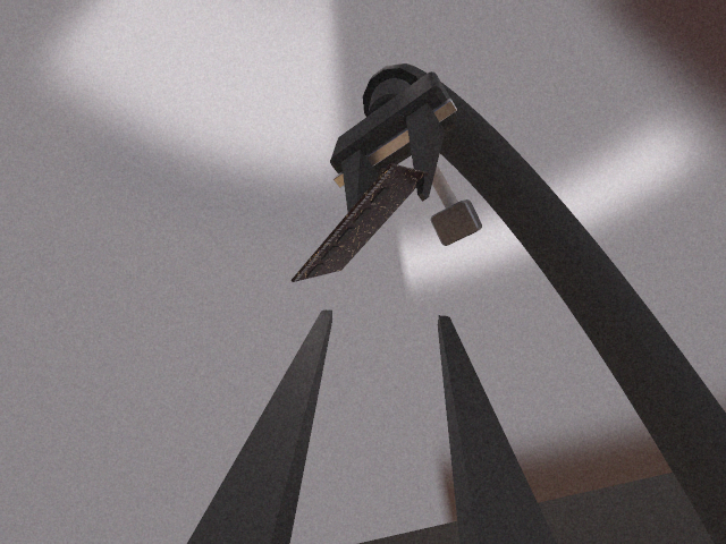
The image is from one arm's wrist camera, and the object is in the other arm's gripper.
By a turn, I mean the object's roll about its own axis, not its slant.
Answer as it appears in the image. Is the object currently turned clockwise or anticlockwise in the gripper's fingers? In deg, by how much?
16 deg anticlockwise
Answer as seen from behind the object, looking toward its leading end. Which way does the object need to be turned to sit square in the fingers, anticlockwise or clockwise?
Anticlockwise
